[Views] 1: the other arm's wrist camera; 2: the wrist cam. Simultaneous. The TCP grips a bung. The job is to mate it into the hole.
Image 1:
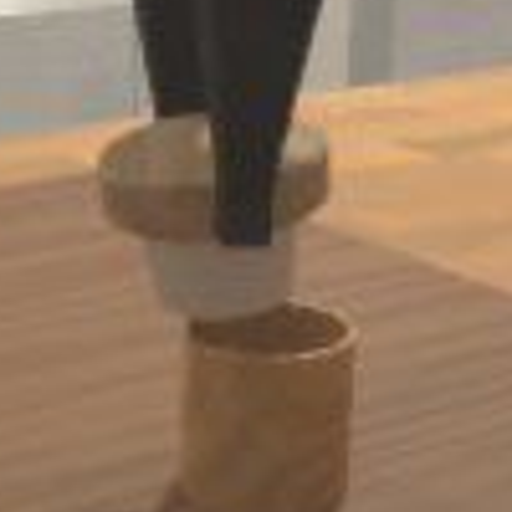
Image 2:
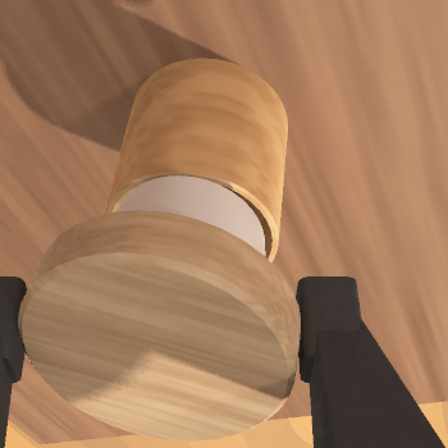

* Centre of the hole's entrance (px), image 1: (268, 327)
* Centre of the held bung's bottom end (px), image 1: (224, 290)
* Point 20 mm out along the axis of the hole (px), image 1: (271, 231)
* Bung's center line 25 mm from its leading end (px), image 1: (213, 170)
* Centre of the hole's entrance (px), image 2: (190, 238)
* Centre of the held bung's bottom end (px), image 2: (189, 238)
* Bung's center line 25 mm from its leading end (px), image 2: (160, 340)
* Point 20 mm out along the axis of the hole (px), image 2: (176, 319)
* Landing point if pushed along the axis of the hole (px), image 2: (195, 206)
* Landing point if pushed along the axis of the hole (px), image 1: (223, 328)
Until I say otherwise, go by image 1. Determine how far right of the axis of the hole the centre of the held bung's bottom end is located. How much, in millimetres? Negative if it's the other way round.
-9
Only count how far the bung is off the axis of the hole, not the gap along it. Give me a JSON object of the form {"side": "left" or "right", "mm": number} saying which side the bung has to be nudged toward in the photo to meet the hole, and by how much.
{"side": "right", "mm": 9}
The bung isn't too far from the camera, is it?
No, it isn't.
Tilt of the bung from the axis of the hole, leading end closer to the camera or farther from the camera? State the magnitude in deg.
Farther, 5°
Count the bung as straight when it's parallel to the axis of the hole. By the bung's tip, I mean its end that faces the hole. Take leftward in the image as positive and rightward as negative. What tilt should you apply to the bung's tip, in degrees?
6°
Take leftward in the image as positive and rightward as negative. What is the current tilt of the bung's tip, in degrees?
-6°
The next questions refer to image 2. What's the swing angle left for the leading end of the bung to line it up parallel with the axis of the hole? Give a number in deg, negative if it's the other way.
4
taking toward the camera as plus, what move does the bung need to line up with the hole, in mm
-9 mm
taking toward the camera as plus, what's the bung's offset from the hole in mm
+9 mm
